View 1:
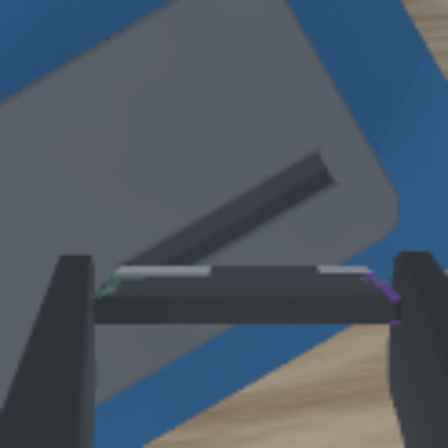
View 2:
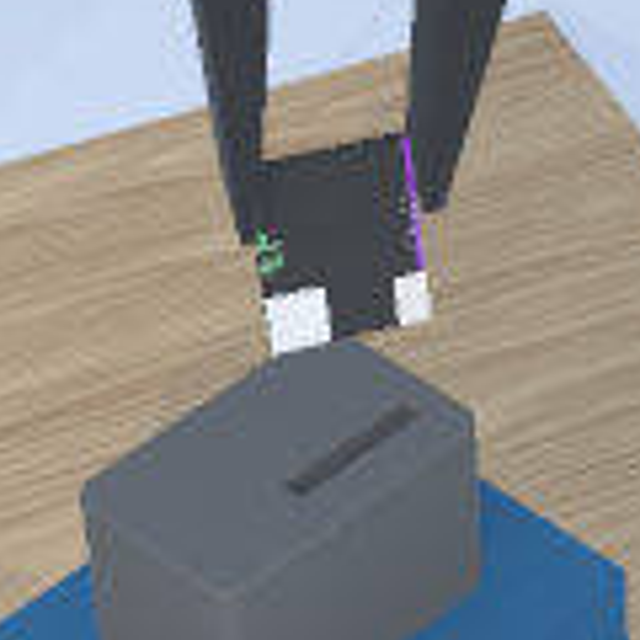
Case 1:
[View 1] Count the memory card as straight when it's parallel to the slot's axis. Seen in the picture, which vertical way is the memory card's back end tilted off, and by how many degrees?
Up, 6°
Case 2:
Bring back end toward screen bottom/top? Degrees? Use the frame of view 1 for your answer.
Toward screen bottom, 6°
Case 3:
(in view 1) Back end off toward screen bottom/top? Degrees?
Toward screen top, 6°
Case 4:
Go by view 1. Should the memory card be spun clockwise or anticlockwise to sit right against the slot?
anticlockwise
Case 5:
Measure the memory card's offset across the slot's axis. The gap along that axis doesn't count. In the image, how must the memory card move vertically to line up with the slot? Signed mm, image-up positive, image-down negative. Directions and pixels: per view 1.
+1 mm
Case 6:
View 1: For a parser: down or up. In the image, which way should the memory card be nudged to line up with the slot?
up
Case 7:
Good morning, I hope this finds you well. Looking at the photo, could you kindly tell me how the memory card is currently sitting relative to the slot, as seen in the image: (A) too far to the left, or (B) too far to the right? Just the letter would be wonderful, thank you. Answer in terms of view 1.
B
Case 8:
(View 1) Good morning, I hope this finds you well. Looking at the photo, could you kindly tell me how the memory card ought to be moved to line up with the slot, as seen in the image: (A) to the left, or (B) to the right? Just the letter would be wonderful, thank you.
A
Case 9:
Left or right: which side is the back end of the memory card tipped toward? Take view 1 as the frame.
Left
